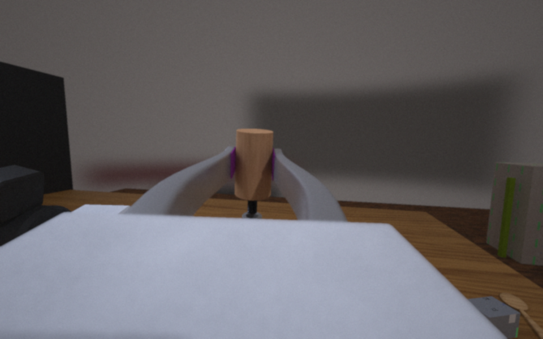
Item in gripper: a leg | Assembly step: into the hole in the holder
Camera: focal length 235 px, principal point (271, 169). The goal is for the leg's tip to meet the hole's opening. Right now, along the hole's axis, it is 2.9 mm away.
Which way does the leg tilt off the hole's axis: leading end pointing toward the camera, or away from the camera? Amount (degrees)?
0°

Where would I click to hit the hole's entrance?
(252, 215)

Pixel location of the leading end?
(252, 212)

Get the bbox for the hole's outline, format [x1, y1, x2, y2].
[246, 212, 257, 218]

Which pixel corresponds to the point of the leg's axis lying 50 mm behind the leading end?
(254, 151)

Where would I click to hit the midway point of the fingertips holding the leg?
(254, 158)

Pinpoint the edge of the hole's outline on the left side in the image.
(246, 215)

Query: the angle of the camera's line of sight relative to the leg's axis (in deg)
64°

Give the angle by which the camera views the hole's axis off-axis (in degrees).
63°

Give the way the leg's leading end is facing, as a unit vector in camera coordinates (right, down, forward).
[-0.05, 0.96, 0.27]

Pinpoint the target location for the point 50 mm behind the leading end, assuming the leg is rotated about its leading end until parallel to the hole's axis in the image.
(254, 151)

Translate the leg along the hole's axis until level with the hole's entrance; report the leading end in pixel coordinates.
(252, 215)
